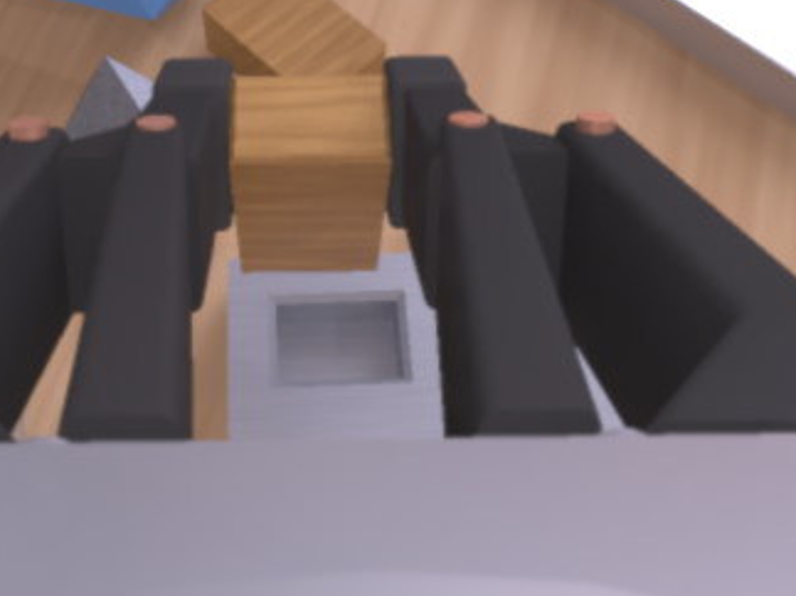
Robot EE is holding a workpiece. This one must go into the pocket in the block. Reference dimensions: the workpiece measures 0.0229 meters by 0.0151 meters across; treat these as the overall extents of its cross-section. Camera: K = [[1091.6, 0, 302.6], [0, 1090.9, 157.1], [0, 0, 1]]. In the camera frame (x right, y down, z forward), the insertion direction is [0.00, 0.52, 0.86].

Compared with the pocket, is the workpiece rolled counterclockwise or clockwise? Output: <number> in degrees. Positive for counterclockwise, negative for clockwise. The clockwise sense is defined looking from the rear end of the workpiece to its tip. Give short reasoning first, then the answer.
Across its tip, its midline runs from [246, 235] to [370, 233]
Matched to the pocket, that would run from [246, 236] to [369, 232]
So it's rolled about 2° clockwise
=> -2

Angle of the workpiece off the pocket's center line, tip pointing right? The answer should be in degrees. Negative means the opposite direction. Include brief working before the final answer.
Tip at [308, 234]
30 mm back along its center line: [309, 142]
If it were straight, that would be at [309, 142]
The difference has a component of 0.0 px left
At about 6.69 px/mm, that's 0.0 / 6.69 = 0.0 mm
Its rear end leans asin(0.0 / 30) = 0° that way
=> 0

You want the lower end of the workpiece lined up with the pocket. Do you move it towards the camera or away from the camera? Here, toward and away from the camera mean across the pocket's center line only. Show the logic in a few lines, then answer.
Tip at [308, 234], pocket at [338, 337]
Gap along the axis ≈ 26.2 mm
Pushed straight in, it lands at [308, 296]
Its miss has a component of 39.9 px away from the camera
Scale that way ≈ 4.86 px/mm
Offset = 39.9 / 4.86 = 8.2 mm
=> Towards

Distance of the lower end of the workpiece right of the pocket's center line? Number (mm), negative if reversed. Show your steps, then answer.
Tip at [308, 234], pocket at [338, 337]
Gap along the axis ≈ 26.2 mm
Pushed straight in, it lands at [308, 296]
Its miss has a component of 32.3 px left
Scale that way ≈ 5.22 px/mm
Offset = 32.3 / 5.22 = 6.2 mm
=> -6.2

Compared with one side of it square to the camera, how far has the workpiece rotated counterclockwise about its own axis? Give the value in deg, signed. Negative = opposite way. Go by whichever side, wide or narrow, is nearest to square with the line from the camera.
1
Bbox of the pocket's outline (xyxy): [275, 296, 404, 379]
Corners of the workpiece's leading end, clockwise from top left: [247, 201], [368, 199], [371, 269], [246, 270]
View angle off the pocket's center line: 22 deg
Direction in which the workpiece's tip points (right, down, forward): [0.00, 0.52, 0.86]
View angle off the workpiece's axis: 27 deg
